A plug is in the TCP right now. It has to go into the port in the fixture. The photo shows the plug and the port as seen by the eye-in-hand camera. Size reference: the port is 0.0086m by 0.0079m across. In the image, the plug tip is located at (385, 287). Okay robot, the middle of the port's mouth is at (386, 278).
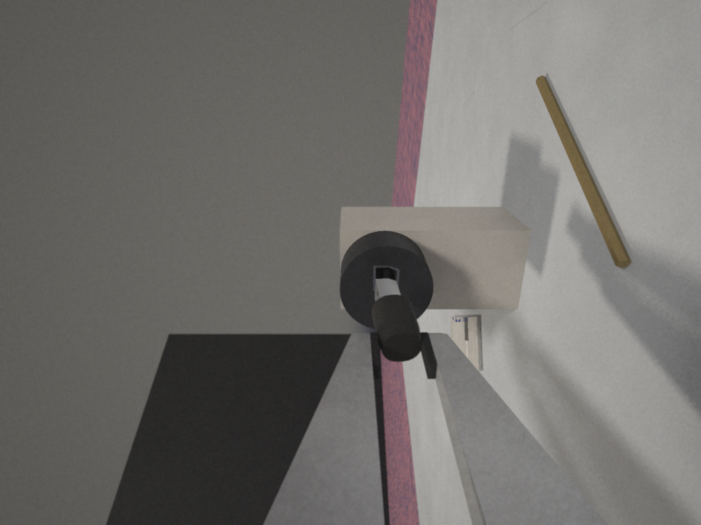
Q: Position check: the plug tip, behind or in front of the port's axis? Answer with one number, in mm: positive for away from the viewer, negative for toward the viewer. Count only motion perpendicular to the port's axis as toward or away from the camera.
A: -1.9
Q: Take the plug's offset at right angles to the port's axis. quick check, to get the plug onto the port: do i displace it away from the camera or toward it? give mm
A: away from the camera, 1.9 mm
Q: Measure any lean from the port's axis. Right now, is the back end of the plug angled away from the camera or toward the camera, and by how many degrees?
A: Away from the camera, 11 degrees
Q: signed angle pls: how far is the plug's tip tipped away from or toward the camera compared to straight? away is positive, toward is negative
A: -11°
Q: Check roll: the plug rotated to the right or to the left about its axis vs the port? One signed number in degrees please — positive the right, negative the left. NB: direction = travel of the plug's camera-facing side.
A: 0
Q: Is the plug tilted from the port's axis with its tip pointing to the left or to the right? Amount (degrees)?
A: left, 4°
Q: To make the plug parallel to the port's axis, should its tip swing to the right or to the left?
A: right
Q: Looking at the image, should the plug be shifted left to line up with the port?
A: No
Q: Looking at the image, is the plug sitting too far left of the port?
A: Yes
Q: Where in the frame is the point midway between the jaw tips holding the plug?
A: (398, 338)
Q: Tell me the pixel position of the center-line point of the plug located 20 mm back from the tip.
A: (395, 325)
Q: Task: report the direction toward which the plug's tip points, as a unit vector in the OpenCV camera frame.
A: [-0.10, -0.54, 0.84]
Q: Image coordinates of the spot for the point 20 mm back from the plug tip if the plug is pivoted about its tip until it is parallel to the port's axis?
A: (390, 316)
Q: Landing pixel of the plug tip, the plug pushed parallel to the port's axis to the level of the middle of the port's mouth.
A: (383, 274)
